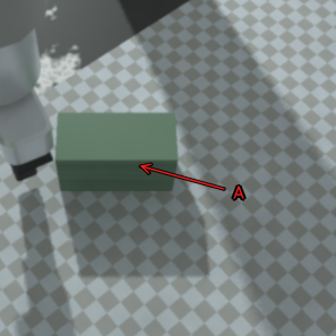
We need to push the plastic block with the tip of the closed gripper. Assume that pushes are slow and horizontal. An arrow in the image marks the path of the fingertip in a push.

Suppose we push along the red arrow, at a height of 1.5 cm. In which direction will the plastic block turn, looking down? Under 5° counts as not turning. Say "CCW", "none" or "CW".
none

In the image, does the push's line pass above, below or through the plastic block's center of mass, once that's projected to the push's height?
Through it

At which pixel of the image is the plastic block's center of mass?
[116, 152]

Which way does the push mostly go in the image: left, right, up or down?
left
